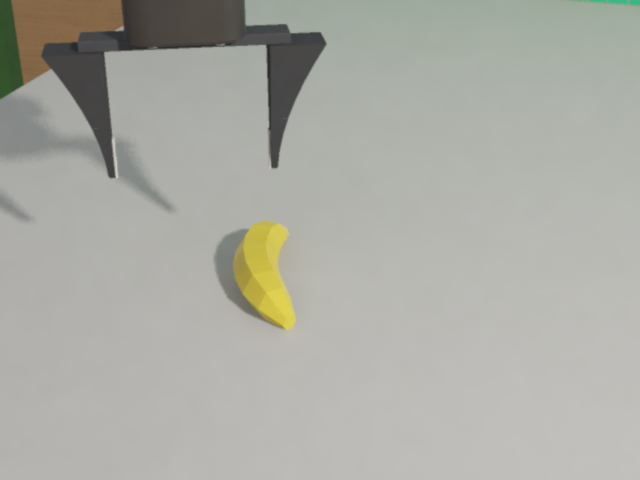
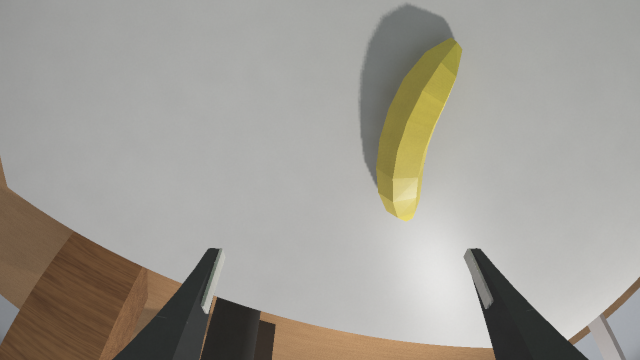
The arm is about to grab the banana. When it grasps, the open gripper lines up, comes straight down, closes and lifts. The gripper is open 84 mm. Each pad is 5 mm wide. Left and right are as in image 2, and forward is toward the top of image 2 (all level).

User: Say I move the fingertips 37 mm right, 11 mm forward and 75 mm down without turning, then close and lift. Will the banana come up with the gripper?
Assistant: Yes

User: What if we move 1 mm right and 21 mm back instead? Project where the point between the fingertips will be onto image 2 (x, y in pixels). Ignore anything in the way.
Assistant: (349, 292)

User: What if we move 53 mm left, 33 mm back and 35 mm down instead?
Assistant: (235, 247)
